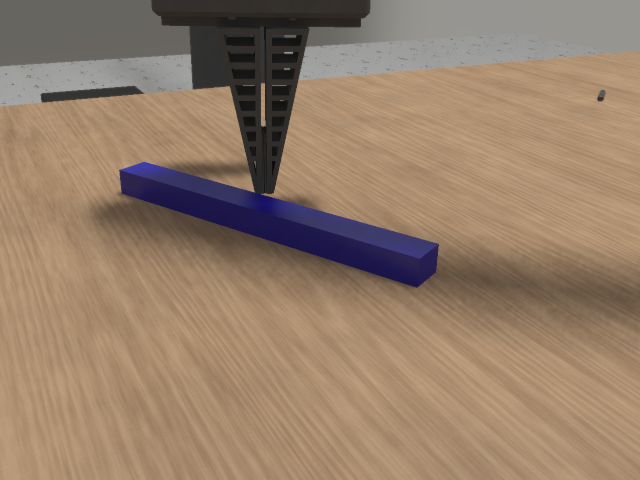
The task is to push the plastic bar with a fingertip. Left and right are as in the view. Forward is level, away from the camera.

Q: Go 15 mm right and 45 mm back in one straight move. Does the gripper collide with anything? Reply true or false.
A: true
